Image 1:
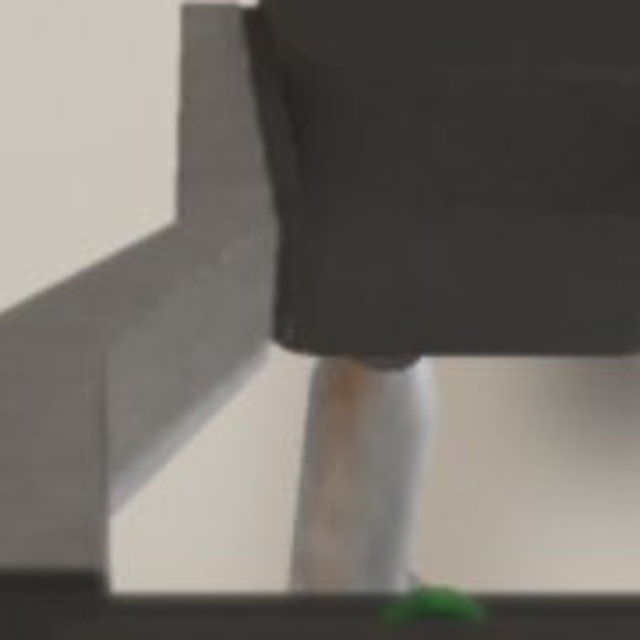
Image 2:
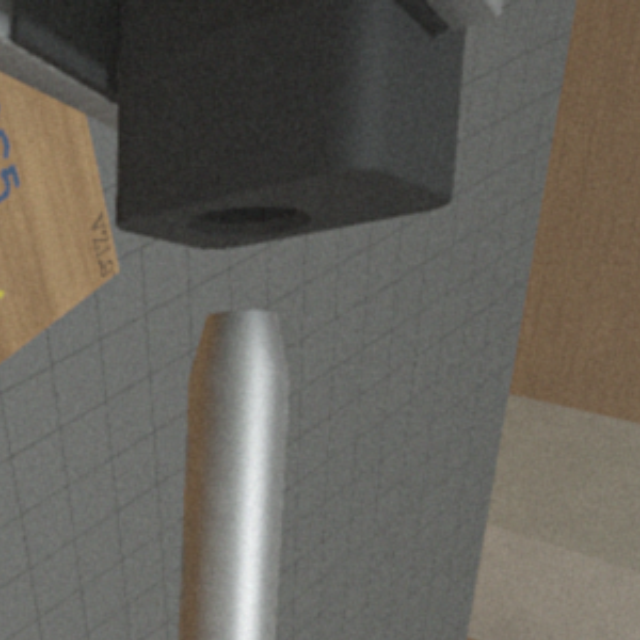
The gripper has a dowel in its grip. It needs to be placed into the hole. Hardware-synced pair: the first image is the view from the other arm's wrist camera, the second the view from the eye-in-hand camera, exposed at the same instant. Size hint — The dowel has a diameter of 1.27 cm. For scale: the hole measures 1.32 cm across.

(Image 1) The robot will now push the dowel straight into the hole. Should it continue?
Yes. It's lined up and straight, so guide it straight in.
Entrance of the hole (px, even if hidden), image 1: (394, 254)
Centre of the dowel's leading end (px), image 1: (381, 336)
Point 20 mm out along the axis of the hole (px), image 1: (372, 396)
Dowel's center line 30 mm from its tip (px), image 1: (353, 529)
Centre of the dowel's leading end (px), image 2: (241, 315)
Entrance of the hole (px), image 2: (245, 222)
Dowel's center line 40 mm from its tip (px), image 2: (226, 625)
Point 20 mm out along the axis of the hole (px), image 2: (238, 386)
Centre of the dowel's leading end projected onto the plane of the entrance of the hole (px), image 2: (245, 223)
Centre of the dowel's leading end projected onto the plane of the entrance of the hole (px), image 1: (394, 253)
